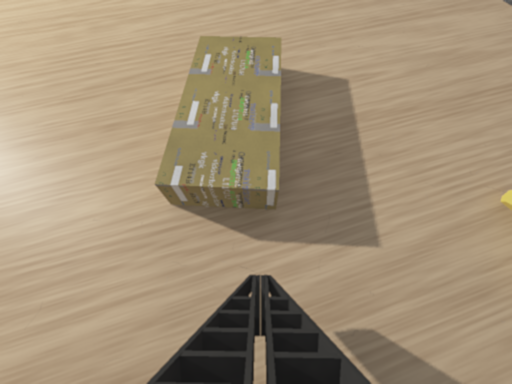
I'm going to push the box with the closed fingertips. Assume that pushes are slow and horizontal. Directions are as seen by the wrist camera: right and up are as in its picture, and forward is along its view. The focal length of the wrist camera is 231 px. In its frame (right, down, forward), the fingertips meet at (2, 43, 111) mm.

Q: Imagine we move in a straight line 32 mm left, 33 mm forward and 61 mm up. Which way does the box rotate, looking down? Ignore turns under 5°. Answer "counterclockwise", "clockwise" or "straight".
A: clockwise
